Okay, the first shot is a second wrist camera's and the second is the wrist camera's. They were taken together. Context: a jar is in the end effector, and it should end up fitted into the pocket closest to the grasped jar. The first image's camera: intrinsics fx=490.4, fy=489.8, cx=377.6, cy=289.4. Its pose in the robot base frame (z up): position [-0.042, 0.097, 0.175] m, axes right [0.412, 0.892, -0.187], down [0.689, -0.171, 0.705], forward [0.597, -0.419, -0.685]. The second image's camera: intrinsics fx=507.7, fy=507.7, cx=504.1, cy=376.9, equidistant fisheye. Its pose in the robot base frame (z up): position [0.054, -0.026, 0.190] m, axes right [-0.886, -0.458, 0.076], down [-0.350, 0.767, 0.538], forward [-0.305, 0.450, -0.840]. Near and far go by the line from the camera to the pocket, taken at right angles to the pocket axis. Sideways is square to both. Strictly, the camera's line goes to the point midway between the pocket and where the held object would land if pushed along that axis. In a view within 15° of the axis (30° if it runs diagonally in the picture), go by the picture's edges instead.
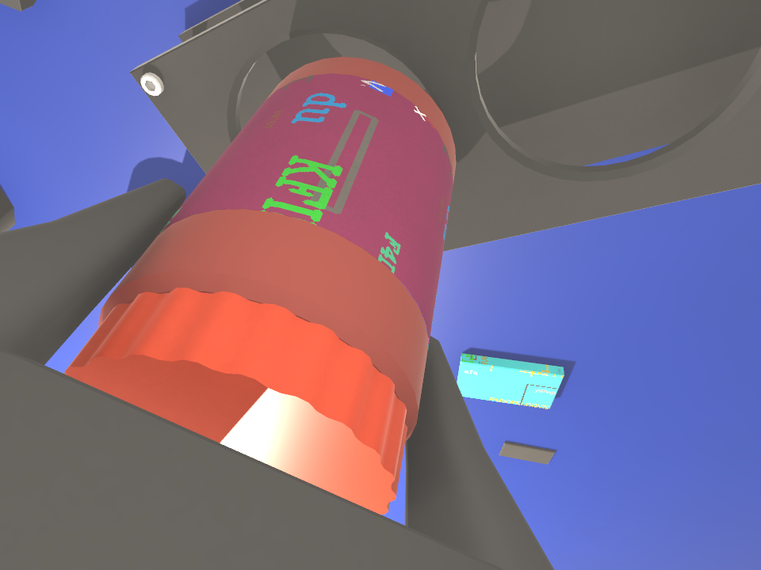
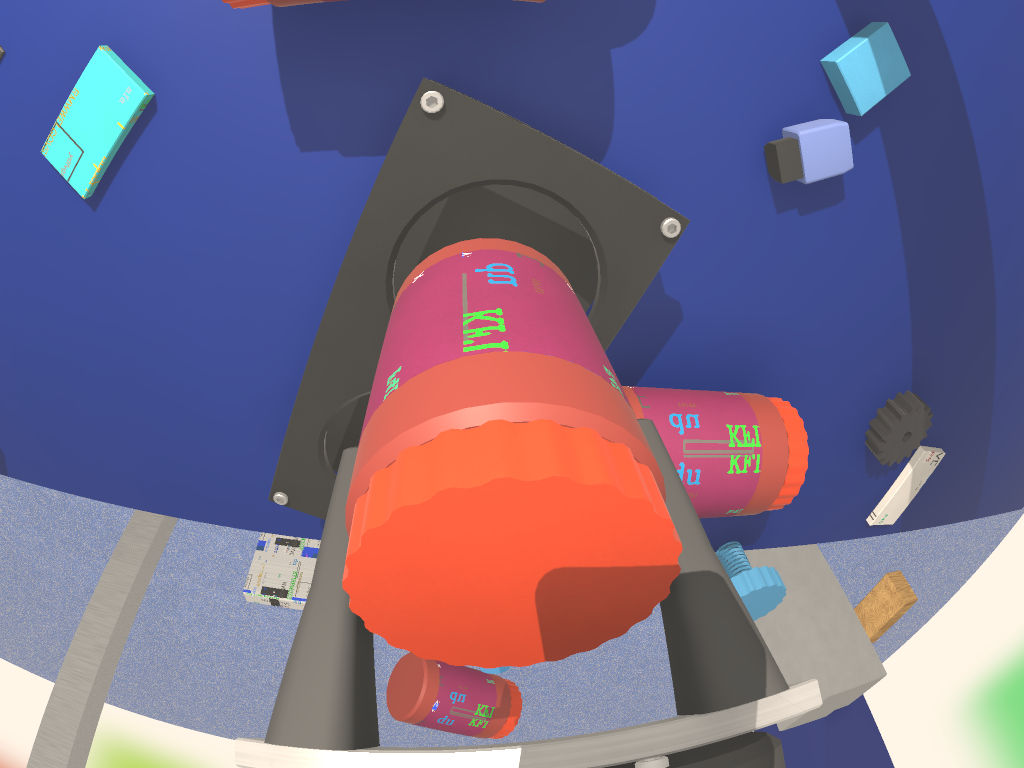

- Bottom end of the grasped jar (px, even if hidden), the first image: x=357, y=156
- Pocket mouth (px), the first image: x=336, y=150
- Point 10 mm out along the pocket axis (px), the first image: x=328, y=167
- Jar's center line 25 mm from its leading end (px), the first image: x=336, y=205
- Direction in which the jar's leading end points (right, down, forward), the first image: [0.19, -0.70, 0.69]
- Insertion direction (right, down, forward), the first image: [0.19, -0.70, 0.68]
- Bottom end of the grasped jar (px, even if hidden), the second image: x=485, y=326
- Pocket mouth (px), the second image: x=498, y=290
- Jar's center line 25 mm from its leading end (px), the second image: x=490, y=368
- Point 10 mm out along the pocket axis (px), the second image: x=500, y=303
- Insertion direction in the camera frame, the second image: [-0.08, -0.54, 0.84]
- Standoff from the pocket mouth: 9 mm
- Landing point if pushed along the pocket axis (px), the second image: x=484, y=314
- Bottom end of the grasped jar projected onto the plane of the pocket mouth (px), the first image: x=363, y=142
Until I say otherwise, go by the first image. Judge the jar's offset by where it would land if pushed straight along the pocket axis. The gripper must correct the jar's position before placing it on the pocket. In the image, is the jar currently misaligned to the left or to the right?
To the right
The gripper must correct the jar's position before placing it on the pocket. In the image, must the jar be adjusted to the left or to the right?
To the left
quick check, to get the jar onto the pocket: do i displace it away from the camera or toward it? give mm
away from the camera, 7 mm
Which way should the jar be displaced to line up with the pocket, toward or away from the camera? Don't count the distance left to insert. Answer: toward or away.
away
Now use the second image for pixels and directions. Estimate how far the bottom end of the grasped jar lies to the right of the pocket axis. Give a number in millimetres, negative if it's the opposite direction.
-5
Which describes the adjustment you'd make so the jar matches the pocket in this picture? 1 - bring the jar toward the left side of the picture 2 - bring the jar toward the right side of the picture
2
